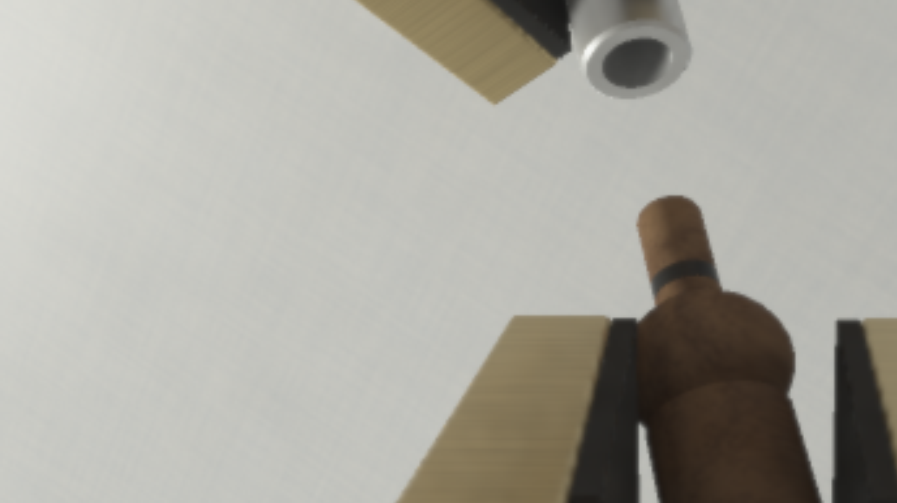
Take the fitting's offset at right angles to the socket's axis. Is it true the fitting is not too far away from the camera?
No
